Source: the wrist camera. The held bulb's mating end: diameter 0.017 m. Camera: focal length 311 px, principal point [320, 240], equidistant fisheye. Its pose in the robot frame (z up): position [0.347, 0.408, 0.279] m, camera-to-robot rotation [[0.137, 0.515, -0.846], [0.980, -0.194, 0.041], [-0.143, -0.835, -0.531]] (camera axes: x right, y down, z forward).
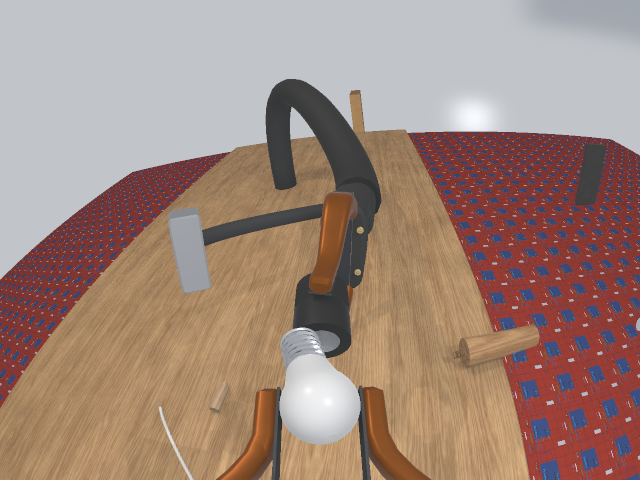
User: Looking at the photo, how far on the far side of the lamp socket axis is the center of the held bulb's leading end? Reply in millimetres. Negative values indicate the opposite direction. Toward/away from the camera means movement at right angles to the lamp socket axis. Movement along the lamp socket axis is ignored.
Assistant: -13.5

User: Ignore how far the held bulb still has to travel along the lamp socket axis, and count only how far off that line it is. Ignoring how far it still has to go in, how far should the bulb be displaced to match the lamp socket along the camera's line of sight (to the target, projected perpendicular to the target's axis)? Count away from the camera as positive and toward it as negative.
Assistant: +13.5 mm

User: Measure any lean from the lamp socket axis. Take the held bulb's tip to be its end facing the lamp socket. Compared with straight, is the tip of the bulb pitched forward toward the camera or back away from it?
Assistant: The tip is pitched back away from the camera.

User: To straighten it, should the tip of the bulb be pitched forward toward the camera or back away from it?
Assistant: The tip should be pitched forward toward the camera.

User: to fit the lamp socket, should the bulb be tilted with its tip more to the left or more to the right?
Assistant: right

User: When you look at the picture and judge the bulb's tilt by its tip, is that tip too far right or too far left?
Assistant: The tip is too far left.

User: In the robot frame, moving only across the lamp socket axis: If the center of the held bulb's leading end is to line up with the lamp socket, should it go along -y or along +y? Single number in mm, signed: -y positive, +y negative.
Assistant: -7.4

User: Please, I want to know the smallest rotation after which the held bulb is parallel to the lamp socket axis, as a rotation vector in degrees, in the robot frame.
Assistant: [1, 8, -17]

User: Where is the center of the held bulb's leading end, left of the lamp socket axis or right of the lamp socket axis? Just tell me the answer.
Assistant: Left

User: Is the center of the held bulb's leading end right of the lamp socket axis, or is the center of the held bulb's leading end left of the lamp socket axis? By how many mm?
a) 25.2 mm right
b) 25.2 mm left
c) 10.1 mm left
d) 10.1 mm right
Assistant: c
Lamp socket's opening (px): [321, 342]
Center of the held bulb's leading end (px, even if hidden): [299, 341]
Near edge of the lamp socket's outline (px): [322, 330]
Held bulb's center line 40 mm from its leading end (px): [323, 417]
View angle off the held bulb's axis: 43°
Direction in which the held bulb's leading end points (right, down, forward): [-0.25, -0.39, 0.88]
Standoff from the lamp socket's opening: 10.3 mm
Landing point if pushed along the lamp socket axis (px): [300, 323]
